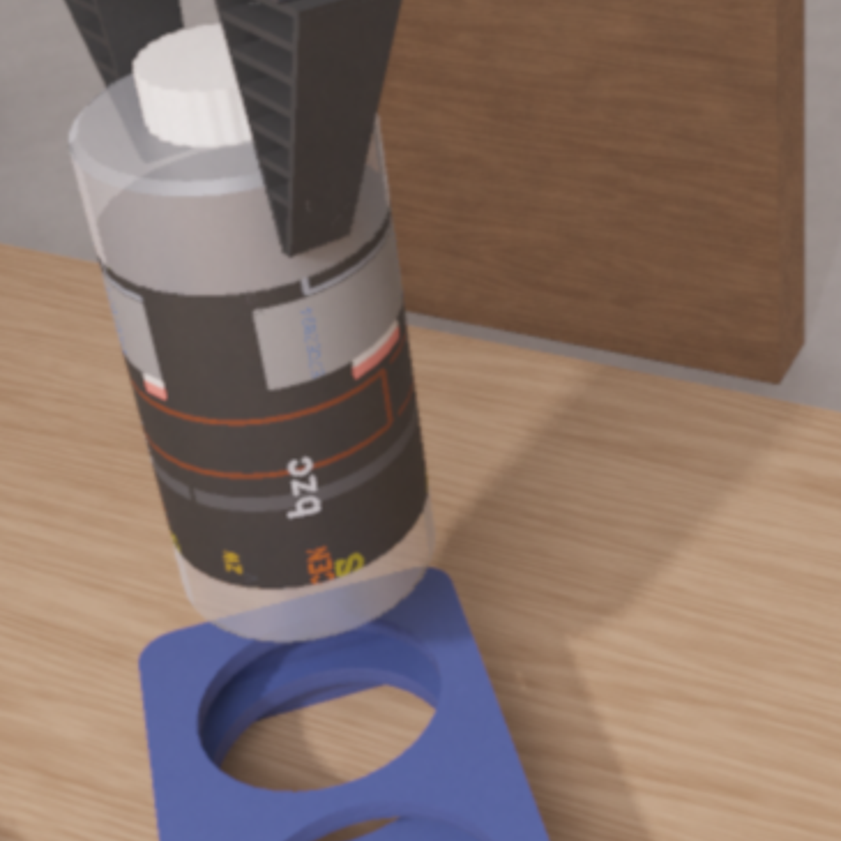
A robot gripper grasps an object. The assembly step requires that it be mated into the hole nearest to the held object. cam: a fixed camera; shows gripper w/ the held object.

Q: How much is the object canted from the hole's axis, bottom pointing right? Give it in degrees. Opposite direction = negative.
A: 0
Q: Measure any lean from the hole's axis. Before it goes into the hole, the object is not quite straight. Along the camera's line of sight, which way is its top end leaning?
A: Toward the camera
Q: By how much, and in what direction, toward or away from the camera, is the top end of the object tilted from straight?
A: 3° toward the camera
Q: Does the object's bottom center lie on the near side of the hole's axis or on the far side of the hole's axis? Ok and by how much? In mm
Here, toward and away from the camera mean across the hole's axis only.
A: 2 mm to the far side
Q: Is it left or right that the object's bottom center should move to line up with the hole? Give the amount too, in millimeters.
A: 5 mm left
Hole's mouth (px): (320, 697)
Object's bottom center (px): (311, 555)
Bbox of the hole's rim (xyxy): [196, 614, 440, 791]
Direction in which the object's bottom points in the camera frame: [0.01, 0.82, 0.57]
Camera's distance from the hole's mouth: 45.0 cm
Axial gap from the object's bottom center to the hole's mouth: 45 mm
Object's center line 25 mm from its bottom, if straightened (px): (295, 475)
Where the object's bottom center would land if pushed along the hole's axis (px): (338, 687)
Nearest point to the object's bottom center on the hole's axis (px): (291, 565)
